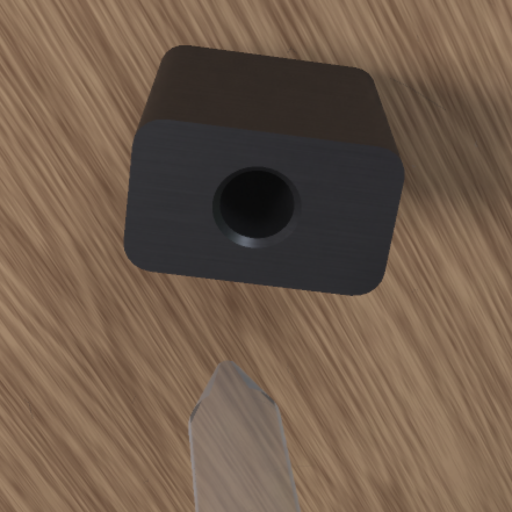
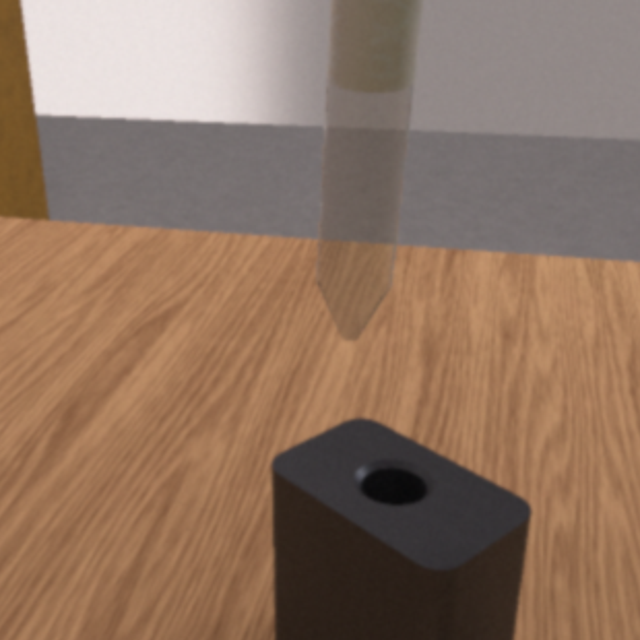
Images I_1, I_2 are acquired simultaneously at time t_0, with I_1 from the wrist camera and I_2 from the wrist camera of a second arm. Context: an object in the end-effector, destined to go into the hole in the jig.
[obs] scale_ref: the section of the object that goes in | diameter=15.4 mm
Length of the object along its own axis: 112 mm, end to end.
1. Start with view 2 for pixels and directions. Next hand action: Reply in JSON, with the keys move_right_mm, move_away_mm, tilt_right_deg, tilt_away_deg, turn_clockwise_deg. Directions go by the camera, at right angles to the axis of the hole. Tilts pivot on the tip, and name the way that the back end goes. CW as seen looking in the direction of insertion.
{"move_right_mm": 11.2, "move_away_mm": 7.3, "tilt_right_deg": -3, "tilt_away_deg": 9, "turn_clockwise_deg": 0}
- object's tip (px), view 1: (226, 369)
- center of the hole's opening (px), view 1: (256, 207)
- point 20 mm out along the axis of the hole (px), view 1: (256, 251)
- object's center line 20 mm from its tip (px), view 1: (238, 450)
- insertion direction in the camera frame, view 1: [0.00, -0.38, 0.92]
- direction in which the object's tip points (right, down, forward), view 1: [-0.13, -0.47, 0.87]
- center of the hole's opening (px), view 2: (393, 481)
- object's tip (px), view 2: (349, 335)
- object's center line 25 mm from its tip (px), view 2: (358, 231)
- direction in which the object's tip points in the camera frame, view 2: [-0.01, 0.81, 0.59]
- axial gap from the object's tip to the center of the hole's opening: 41.5 mm
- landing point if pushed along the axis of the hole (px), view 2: (345, 496)
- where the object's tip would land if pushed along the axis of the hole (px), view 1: (233, 259)
